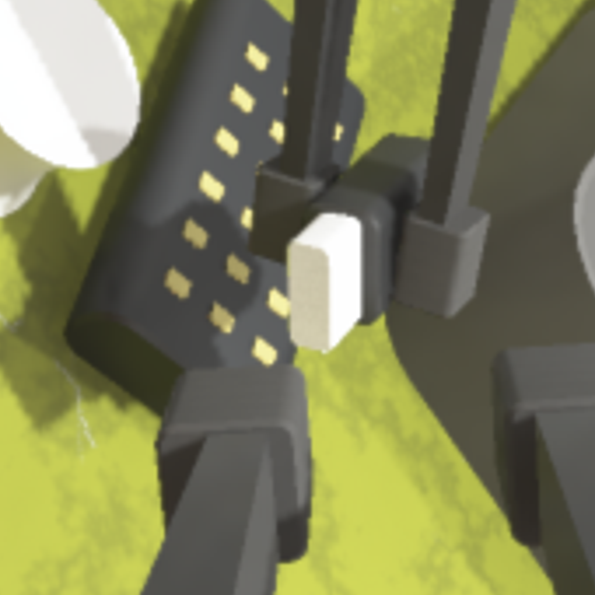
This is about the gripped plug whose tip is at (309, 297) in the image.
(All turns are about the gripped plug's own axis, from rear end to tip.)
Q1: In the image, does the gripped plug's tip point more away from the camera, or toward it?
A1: Toward
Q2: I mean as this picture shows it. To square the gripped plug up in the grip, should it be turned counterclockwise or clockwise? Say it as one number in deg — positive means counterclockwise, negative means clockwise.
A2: -8.6
